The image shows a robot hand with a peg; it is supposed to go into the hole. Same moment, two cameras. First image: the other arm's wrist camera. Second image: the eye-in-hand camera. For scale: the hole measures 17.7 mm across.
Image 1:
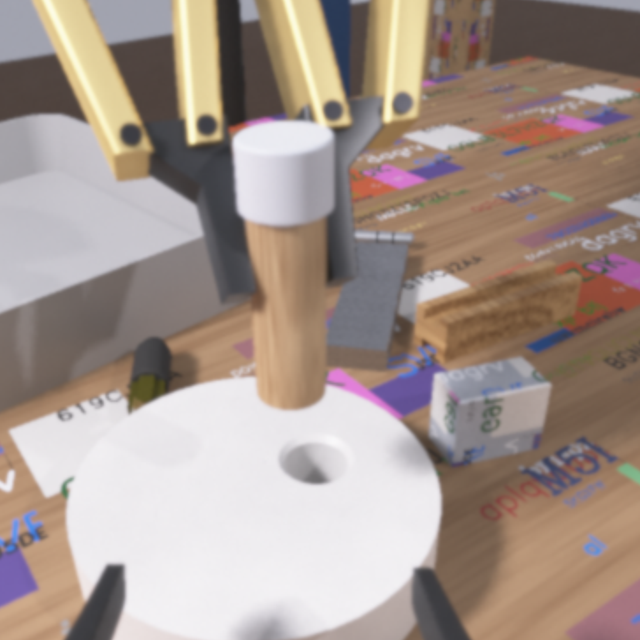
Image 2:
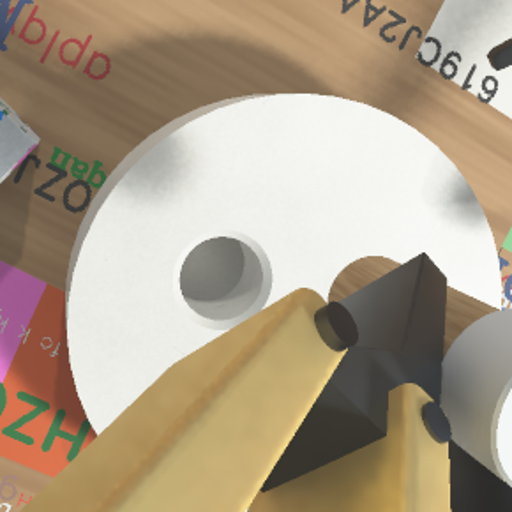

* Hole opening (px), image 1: (315, 458)
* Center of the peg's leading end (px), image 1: (291, 389)
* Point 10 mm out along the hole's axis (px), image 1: (315, 429)
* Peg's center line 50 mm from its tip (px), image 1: (285, 181)
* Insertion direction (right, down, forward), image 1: [0.05, 0.84, 0.53]
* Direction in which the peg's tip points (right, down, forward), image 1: [0.05, 0.84, 0.53]
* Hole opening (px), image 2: (223, 280)
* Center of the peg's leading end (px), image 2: (371, 301)
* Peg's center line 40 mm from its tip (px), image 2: (485, 371)
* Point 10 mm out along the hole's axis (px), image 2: (233, 291)
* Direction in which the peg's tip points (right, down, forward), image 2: [-0.38, -0.11, 0.92]
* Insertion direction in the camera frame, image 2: [-0.38, -0.11, 0.92]
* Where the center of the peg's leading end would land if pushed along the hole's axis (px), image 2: (309, 262)
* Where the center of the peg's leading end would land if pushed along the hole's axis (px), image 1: (294, 504)

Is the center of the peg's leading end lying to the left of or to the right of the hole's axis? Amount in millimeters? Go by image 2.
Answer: Right, 18.4 mm

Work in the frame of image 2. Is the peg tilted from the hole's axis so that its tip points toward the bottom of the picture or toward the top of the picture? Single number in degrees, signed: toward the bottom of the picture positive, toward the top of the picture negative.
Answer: 0

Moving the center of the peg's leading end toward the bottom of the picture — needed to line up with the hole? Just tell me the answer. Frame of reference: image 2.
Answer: Yes

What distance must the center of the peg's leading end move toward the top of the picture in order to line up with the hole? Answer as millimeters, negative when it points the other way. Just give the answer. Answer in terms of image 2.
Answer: -2.4
